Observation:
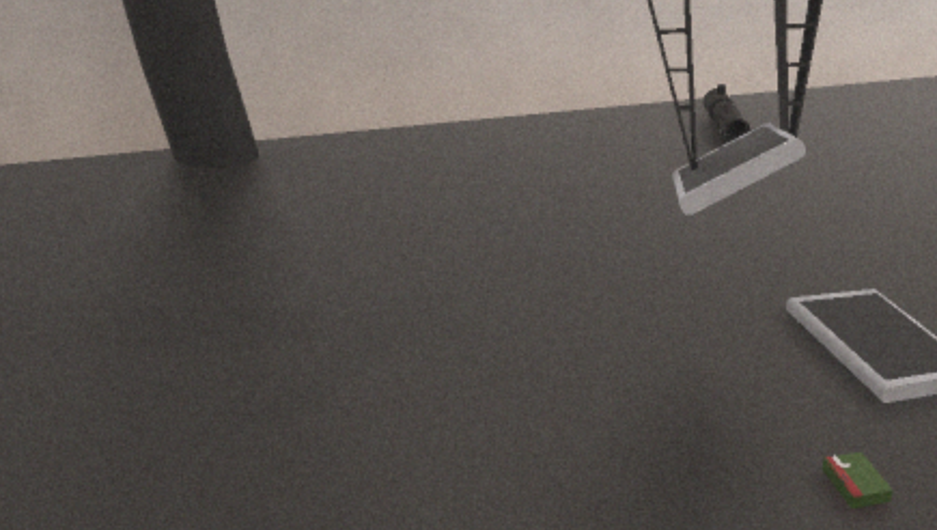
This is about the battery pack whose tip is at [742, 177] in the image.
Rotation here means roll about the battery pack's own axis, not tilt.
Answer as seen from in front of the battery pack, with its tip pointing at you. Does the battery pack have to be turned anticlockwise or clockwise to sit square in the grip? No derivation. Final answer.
clockwise
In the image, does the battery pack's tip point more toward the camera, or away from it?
toward
